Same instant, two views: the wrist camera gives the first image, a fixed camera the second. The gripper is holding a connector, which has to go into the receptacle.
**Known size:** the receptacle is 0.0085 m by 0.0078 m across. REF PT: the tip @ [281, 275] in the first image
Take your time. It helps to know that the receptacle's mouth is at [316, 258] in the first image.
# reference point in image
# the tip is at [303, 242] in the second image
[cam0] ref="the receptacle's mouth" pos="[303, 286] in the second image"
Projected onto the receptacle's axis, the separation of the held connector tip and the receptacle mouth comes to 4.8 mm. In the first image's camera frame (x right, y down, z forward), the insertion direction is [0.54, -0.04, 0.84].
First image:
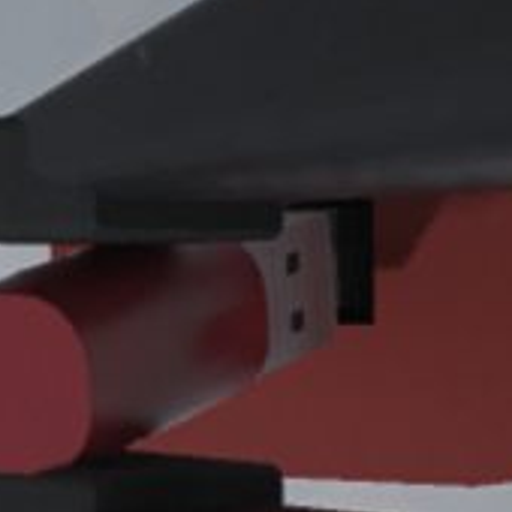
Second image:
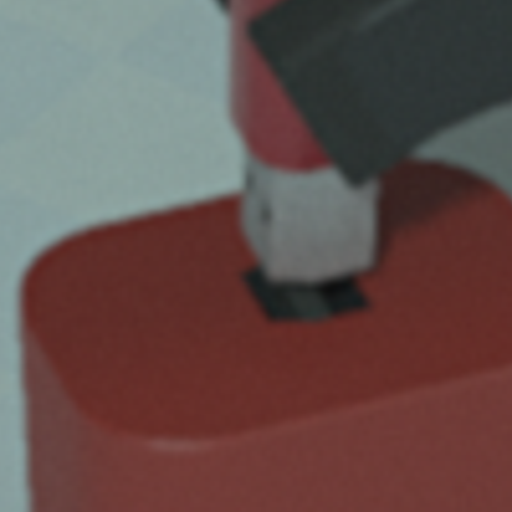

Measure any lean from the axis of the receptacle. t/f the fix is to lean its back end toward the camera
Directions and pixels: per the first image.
true

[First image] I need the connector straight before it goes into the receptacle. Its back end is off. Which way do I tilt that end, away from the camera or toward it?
Toward the camera.

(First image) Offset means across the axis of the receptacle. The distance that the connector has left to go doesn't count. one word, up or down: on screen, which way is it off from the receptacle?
down

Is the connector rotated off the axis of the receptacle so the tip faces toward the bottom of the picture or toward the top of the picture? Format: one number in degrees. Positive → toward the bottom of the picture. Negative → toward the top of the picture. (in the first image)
-8

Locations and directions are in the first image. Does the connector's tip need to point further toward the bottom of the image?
Yes
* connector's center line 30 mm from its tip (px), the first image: [28, 376]
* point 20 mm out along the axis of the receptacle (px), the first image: [175, 267]
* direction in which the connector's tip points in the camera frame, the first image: [0.56, -0.18, 0.81]
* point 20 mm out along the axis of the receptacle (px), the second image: [302, 60]
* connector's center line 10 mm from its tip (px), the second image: [306, 143]
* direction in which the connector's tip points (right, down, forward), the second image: [-0.08, 0.62, 0.78]
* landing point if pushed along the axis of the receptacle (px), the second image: [303, 295]
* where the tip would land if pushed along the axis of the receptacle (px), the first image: [312, 273]

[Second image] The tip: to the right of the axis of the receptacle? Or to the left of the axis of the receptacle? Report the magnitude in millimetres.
0.0 mm
